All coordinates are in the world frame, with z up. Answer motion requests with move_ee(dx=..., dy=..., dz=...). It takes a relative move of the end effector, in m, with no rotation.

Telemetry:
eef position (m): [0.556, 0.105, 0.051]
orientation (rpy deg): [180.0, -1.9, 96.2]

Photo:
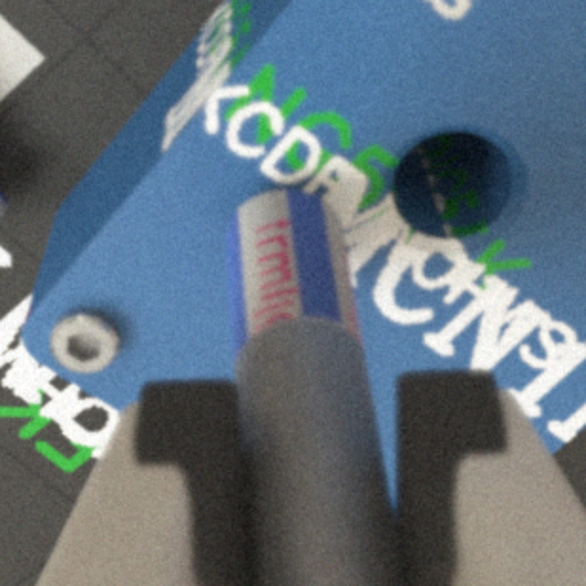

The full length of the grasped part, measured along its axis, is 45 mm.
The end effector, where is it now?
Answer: [0.556, 0.105, 0.051]
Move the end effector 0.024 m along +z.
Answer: move_ee(dx=0.000, dy=0.000, dz=0.024)
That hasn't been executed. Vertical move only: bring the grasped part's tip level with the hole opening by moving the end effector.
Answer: move_ee(dx=0.000, dy=0.000, dz=-0.001)
